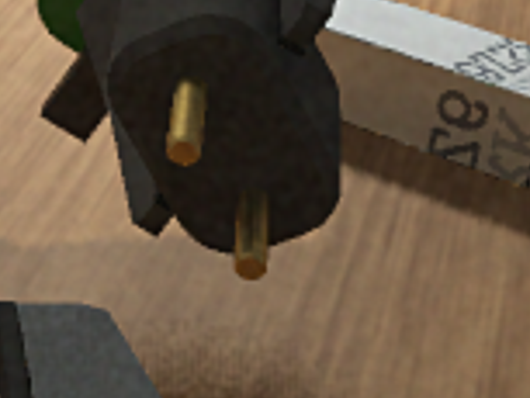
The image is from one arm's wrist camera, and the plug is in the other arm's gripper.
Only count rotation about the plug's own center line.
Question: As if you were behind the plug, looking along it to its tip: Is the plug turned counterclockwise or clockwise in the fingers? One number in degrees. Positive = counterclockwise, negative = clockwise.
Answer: 30
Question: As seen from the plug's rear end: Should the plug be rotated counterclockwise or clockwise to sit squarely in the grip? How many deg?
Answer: Clockwise, 30 degrees
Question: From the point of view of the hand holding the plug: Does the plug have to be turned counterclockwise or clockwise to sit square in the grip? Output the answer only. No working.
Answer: Clockwise
